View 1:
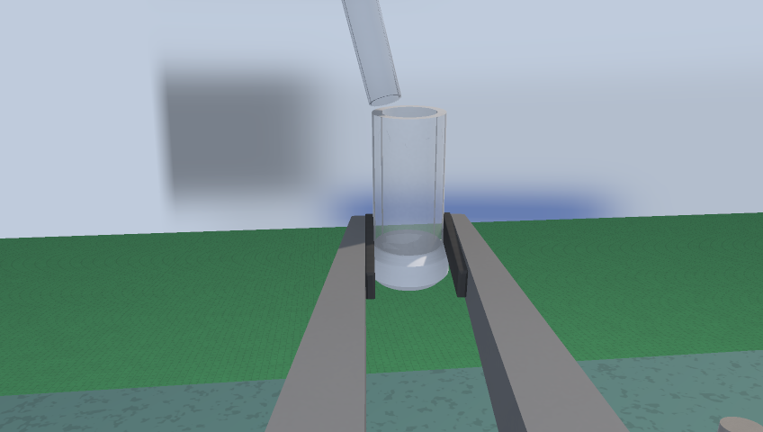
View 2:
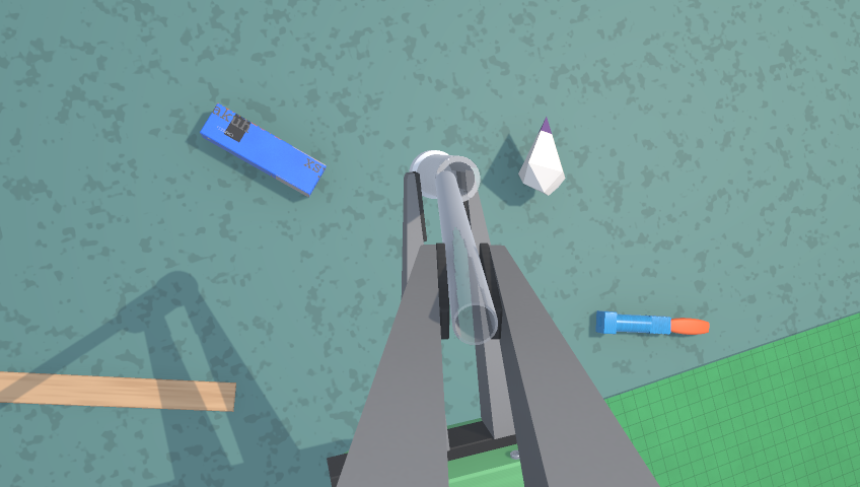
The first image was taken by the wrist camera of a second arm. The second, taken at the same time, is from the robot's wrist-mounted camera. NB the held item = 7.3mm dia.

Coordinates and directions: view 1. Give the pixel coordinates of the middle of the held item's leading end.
(385, 100)
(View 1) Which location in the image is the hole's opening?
(409, 111)
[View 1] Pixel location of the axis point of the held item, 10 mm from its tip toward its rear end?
(373, 55)
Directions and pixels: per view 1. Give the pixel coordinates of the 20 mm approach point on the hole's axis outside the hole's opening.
(409, 15)
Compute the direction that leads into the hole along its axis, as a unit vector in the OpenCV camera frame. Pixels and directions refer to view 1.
[0.01, 0.94, 0.35]
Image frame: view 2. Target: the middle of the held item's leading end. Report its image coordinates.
(445, 181)
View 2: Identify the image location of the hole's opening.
(458, 179)
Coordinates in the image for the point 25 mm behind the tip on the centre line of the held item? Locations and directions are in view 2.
(448, 195)
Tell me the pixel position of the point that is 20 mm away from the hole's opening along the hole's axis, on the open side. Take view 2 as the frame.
(475, 182)
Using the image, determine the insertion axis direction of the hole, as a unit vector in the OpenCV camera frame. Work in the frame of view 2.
[-0.24, -0.15, 0.96]
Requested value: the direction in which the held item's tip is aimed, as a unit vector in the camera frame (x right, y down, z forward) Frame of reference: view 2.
[-0.01, -0.27, 0.96]
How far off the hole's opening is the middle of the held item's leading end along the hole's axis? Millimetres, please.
2.5 mm
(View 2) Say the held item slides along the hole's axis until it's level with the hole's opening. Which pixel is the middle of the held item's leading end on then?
(443, 180)
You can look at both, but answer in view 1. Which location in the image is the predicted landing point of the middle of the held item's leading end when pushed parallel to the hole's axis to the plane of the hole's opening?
(385, 111)
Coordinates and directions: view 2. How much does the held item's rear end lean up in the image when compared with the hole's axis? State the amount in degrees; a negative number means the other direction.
-9
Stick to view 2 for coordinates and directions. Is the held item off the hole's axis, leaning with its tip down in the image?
no
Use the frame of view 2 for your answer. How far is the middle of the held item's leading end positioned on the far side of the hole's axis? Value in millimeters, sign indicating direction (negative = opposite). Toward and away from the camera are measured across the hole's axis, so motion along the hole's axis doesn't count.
-5.0
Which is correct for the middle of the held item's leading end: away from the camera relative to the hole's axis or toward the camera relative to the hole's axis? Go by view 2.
toward
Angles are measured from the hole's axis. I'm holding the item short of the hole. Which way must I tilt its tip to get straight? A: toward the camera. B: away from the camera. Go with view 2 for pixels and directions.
A
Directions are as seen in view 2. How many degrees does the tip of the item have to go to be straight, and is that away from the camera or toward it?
11°, toward the camera
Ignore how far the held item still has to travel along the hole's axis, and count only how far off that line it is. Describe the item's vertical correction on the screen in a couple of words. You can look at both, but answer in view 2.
Move it up
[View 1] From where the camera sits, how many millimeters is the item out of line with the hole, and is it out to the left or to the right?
5.2 mm, to the left
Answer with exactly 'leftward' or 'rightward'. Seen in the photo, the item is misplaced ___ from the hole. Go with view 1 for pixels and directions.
leftward
